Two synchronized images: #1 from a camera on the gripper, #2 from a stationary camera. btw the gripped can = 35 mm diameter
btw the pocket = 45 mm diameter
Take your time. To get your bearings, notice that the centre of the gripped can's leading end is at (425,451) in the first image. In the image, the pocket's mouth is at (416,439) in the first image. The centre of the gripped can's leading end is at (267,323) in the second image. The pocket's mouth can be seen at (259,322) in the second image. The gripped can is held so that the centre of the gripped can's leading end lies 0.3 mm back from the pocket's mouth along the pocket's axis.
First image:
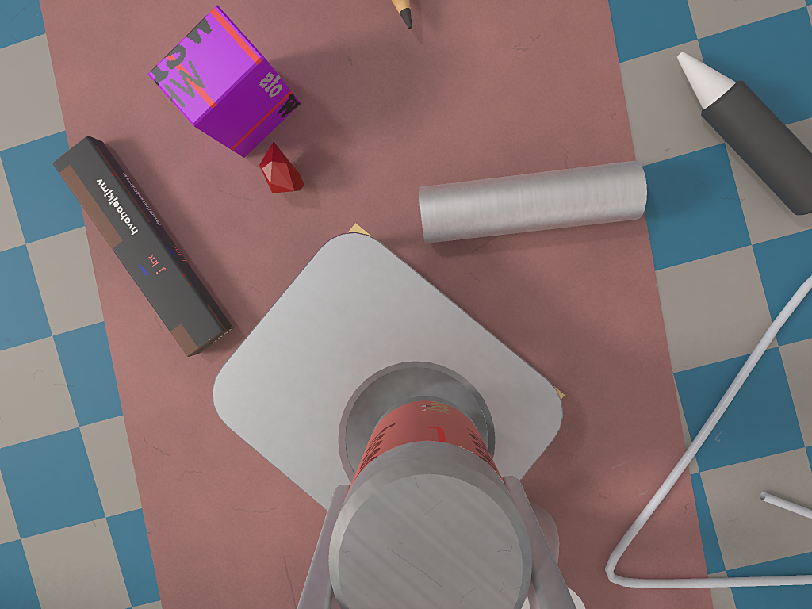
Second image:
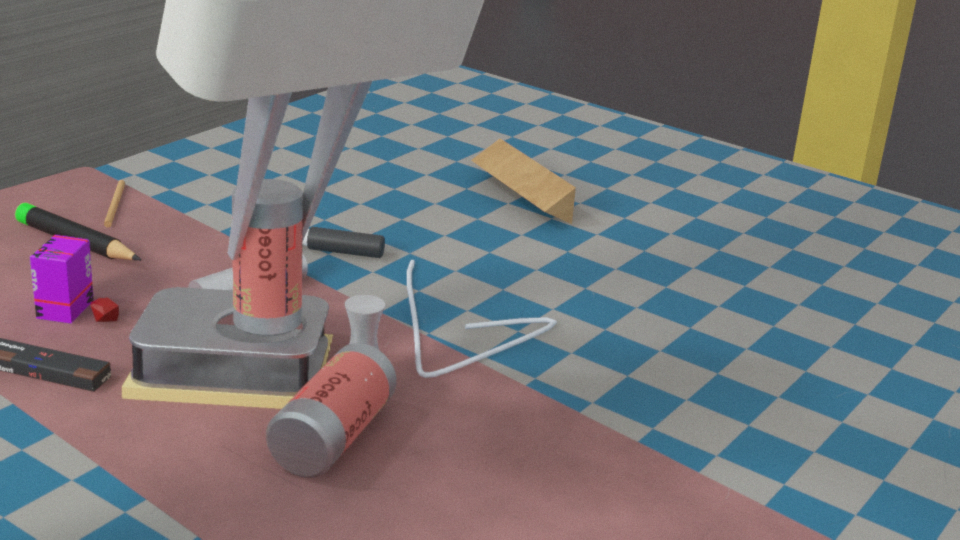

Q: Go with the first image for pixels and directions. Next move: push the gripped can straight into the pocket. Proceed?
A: Yes. It's lined up and straight, so push it straight in.
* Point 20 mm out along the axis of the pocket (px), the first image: (416,457)
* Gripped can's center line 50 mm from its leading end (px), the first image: (427,512)
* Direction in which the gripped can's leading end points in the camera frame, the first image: [0.03, 0.02, 1.00]
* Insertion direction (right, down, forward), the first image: [0.02, 0.02, 1.00]
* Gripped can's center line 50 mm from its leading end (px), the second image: (267,233)
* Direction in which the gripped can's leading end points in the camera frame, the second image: [-0.06, 0.92, 0.38]
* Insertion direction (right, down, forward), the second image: [-0.07, 0.92, 0.37]
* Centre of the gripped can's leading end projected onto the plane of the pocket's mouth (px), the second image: (267,324)
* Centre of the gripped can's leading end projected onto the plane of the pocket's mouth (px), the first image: (425,451)
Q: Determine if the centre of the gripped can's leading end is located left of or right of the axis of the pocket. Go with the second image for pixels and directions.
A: Right
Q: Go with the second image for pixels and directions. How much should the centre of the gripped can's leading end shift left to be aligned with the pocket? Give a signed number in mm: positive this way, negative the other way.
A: 4.2
